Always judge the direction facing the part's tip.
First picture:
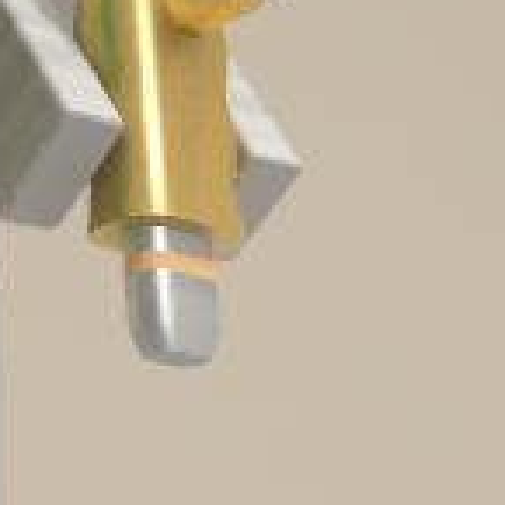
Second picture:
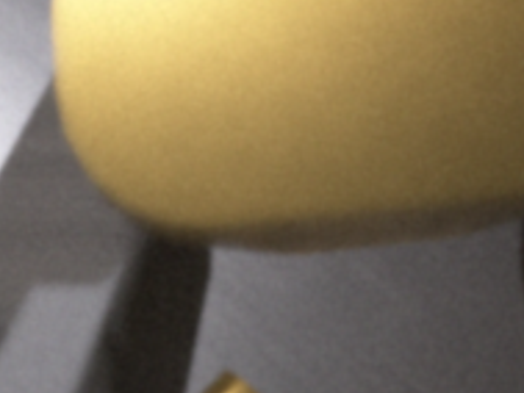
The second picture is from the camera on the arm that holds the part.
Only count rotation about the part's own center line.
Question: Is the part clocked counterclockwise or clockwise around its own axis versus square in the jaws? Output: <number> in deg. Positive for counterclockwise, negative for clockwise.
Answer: -6

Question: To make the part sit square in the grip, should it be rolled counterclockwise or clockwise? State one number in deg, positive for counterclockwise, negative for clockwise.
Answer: 6
